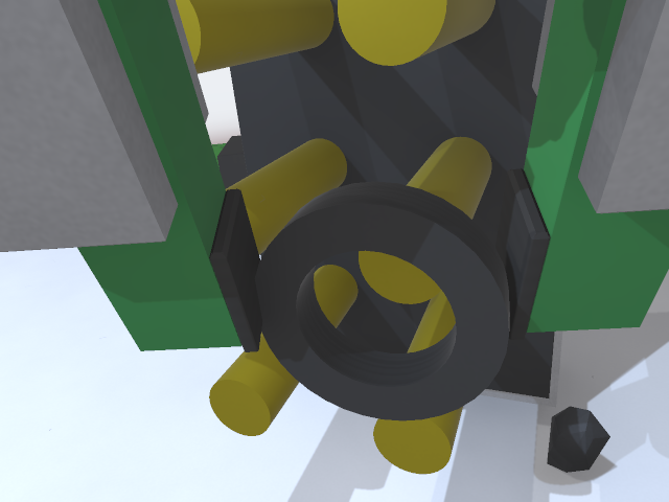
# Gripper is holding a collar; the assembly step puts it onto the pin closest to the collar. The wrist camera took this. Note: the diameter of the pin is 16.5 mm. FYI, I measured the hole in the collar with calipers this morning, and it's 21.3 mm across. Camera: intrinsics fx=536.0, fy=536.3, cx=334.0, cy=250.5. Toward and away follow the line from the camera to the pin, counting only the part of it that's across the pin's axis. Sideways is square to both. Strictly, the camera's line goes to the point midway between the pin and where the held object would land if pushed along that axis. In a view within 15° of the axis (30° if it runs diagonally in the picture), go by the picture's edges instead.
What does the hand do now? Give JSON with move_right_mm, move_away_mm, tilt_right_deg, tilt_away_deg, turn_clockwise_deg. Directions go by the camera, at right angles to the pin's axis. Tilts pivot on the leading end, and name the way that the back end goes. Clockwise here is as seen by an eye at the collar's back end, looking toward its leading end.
{"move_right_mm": -0.1, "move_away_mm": 5.4, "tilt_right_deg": -5, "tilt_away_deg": -1, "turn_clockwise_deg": 0}
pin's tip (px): (402, 263)
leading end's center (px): (384, 293)
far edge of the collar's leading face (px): (339, 367)
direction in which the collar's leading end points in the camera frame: [0.29, -0.47, 0.83]
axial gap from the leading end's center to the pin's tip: 1.9 cm
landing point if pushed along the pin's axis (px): (416, 240)
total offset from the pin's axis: 0.5 cm
